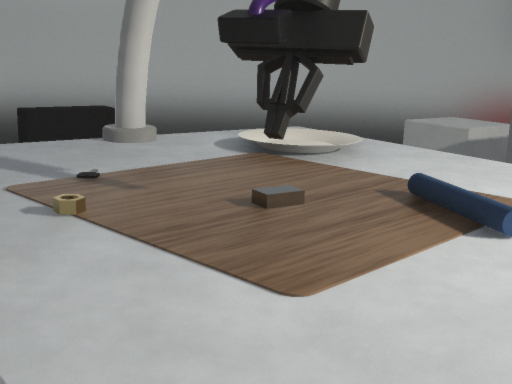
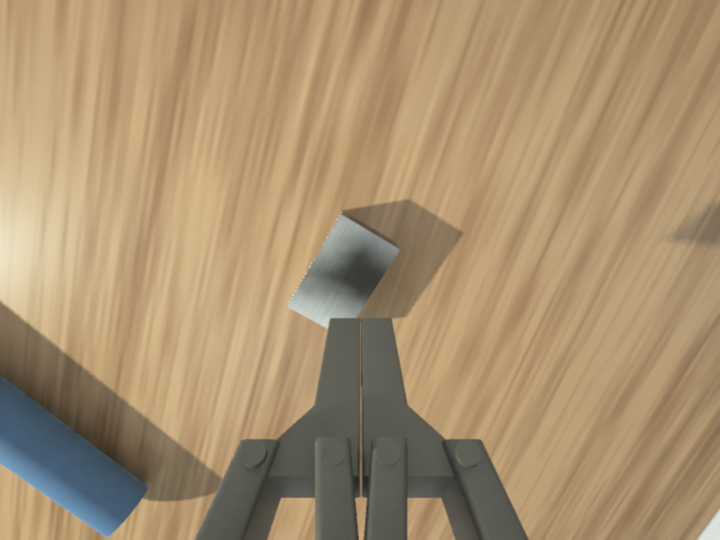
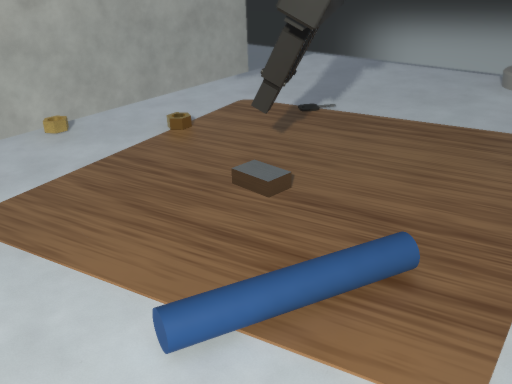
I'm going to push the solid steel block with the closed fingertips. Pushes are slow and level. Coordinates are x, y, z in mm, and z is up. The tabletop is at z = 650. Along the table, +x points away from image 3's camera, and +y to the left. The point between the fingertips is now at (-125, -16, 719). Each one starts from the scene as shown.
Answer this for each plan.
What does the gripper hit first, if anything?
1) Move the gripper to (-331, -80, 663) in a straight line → The rod
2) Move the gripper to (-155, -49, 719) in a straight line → Nothing
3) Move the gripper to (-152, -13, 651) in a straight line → The solid steel block
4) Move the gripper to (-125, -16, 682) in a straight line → Nothing
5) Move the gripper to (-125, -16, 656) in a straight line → The solid steel block
